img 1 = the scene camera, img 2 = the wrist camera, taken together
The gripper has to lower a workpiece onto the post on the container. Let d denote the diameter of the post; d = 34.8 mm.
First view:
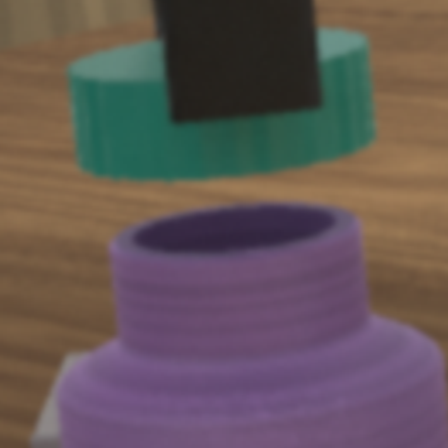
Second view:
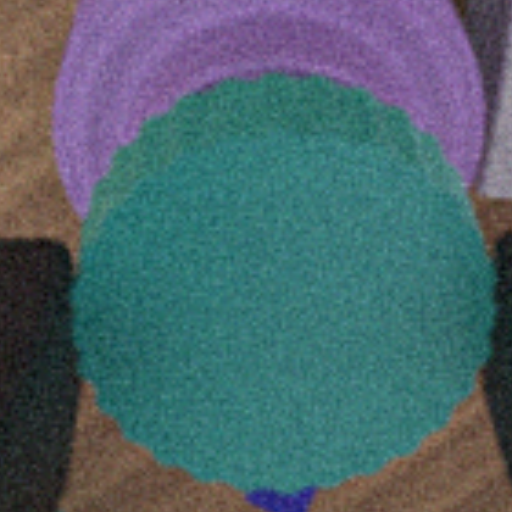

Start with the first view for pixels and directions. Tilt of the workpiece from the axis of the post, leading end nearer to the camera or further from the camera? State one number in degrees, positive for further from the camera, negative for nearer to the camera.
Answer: 0

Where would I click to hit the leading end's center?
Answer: [226, 150]

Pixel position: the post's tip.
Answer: [234, 228]

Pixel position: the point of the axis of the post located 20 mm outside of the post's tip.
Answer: [220, 86]

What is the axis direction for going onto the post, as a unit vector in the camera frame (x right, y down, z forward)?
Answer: [0.10, 0.98, 0.17]

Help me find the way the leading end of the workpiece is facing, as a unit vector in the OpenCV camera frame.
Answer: [0.10, 0.98, 0.16]

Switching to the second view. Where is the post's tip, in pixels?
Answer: [275, 207]

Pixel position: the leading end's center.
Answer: [278, 256]

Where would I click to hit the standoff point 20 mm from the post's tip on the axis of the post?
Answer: [283, 301]

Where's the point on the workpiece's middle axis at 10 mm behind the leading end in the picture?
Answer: [283, 306]

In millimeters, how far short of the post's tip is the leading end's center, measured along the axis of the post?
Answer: 11.1 mm

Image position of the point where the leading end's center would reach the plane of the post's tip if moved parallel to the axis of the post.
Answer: [275, 207]

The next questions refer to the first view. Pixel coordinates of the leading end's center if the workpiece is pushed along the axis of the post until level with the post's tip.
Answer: [234, 229]
